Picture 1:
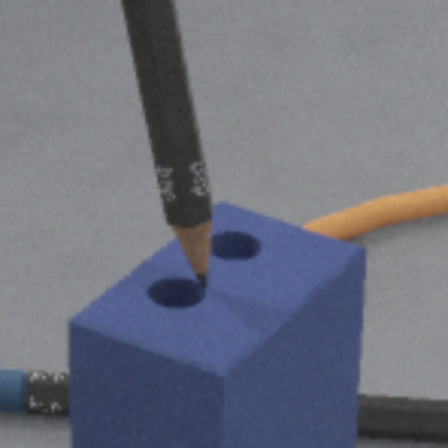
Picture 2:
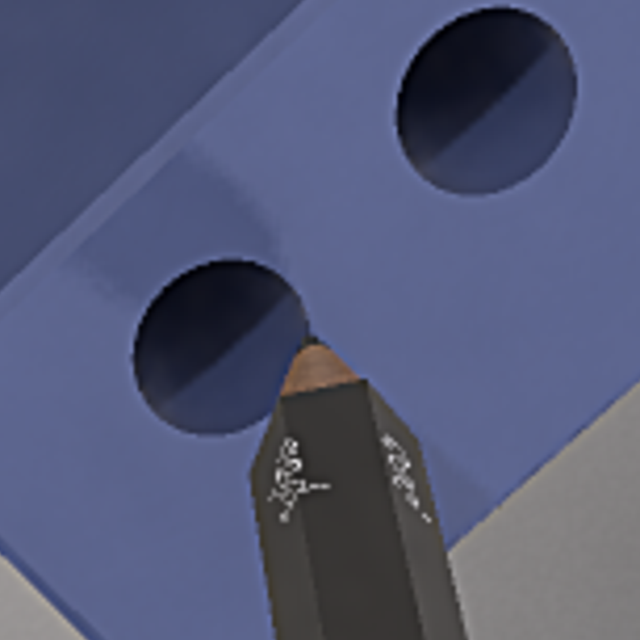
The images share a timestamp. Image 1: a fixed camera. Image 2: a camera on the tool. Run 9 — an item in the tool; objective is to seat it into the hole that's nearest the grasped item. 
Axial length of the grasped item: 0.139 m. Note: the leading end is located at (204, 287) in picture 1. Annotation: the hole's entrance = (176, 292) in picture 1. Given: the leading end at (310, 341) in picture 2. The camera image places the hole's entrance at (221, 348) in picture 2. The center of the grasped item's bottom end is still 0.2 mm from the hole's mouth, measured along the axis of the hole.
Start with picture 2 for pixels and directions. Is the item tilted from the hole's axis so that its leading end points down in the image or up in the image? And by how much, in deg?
0°
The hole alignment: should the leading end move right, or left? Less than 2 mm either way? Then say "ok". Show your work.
Leading end at (310, 341), hole at (221, 348)
Gap along the axis ≈ 0.2 mm
Pushed straight in, it lands at (309, 339)
Its miss has a component of 87.6 px right
Scale that way ≈ 17.94 px/mm
Offset = 87.6 / 17.94 = 4.9 mm
Final answer: left
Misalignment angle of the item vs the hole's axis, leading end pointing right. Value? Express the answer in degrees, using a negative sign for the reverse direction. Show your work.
Leading end at (310, 341)
30 mm back along its center line: (360, 590)
If it were straight, that would be at (470, 583)
The difference has a component of 107.0 px left
At about 20.12 px/mm, that's 107.0 / 20.12 = 5.3 mm
Its tail end leans asin(5.3 / 30) = 10° that way, so its leading end points right
Final answer: 10
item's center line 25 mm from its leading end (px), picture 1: (179, 162)
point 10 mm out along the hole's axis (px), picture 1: (176, 241)
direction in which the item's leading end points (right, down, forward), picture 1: [0.10, 0.74, 0.67]
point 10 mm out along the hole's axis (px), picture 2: (267, 423)
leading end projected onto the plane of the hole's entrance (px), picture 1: (204, 288)
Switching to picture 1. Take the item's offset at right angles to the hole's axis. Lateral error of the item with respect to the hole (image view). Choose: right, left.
Right
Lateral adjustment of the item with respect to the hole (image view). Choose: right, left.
Left
